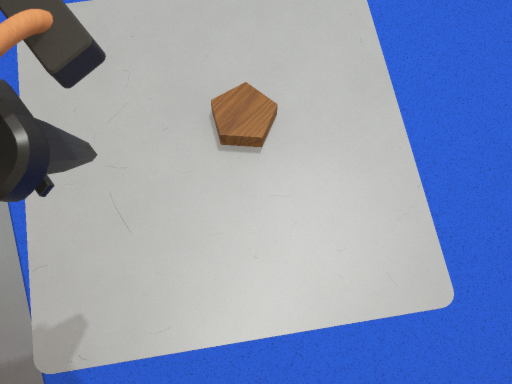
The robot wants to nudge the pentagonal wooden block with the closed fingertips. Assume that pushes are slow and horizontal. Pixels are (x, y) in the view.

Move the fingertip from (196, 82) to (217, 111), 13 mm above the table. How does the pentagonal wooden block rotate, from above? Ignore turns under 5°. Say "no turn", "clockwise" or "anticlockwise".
anticlockwise
